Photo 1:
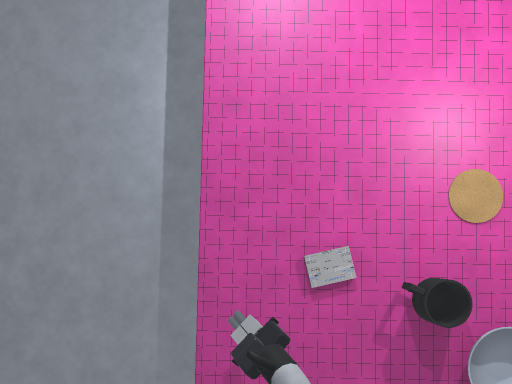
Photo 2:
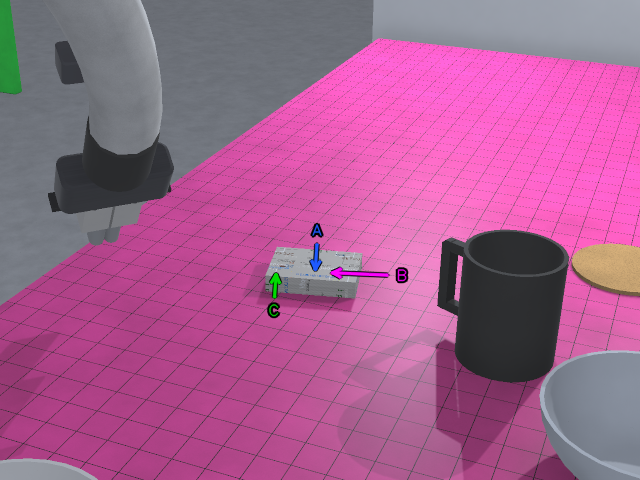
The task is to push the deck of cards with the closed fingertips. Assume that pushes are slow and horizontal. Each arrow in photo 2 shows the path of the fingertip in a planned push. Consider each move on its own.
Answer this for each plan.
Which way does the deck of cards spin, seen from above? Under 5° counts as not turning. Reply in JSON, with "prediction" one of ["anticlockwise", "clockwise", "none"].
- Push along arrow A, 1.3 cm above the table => {"prediction": "none"}
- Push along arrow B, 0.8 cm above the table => {"prediction": "none"}
